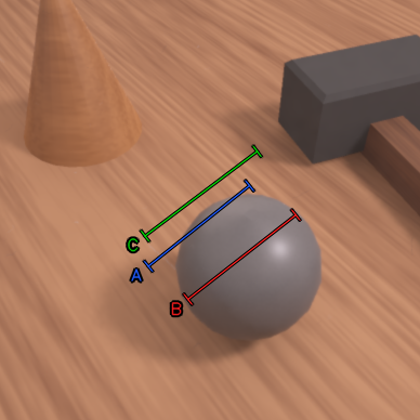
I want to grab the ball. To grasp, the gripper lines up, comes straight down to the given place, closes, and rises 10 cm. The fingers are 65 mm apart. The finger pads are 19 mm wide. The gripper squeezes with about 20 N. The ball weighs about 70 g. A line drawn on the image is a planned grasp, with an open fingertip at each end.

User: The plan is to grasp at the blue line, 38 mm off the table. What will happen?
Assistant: It slips out of the fingers as they lift.
